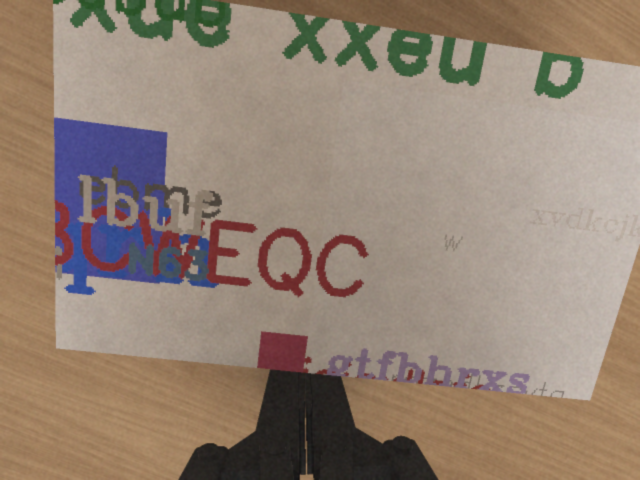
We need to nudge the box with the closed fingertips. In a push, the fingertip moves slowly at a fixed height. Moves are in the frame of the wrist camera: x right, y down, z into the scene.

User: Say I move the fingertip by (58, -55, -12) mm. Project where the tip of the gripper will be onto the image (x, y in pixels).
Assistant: (504, 219)

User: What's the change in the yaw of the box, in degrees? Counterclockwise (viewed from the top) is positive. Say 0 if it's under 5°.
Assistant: 33
